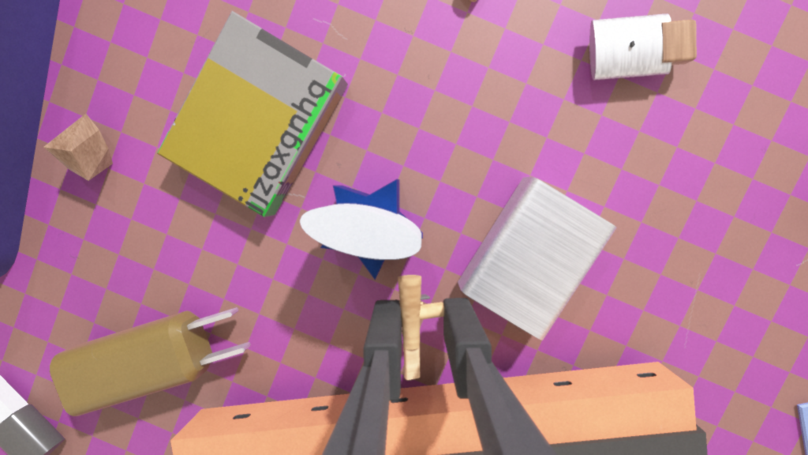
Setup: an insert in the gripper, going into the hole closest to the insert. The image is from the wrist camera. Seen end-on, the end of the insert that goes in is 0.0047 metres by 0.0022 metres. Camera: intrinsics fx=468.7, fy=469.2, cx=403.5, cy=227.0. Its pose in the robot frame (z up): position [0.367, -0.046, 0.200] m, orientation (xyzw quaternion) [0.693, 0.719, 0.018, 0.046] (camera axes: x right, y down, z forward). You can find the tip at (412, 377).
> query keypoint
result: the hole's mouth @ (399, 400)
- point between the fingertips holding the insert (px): (422, 319)
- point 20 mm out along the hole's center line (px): (391, 339)
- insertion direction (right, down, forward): [0.12, 0.99, 0.08]
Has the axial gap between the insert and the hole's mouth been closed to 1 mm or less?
no
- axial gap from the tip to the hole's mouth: 9.1 mm
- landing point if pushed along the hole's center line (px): (415, 405)
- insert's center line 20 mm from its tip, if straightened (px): (404, 314)
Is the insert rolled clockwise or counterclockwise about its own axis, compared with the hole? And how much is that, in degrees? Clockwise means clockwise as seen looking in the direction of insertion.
Can't tell exactly from this view: somewhere between 0° and 31° counterclockwise. A closer look or another angle would help.
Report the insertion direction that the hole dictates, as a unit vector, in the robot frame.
[0.99, 0.16, 0.00]
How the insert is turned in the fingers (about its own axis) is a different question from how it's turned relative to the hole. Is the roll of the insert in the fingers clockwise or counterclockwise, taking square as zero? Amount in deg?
Unclear from this view: probably between 1° counterclockwise and 32° counterclockwise. A closer look or another angle would help.
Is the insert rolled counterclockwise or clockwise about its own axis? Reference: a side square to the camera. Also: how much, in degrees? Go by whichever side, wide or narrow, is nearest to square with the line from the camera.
Can't tell exactly from this view: probably between 4° counterclockwise and 35° counterclockwise. A closer look or another angle would help.
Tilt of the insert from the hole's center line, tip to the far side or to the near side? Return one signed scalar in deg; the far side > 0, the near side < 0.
2
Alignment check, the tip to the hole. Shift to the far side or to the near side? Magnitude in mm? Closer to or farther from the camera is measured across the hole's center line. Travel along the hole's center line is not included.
5.4 mm to the far side
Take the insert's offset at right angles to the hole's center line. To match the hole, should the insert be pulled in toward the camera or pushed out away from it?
Pushed out
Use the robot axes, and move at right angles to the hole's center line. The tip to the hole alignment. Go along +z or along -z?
-z
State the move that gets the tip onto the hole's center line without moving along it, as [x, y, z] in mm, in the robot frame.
[0.9, -5.4, -4.9]
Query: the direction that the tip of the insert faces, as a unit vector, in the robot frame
[1.00, 0.06, -0.02]
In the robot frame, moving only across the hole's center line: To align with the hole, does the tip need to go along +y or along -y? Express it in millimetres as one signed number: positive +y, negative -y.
-5.4
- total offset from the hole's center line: 7.4 mm
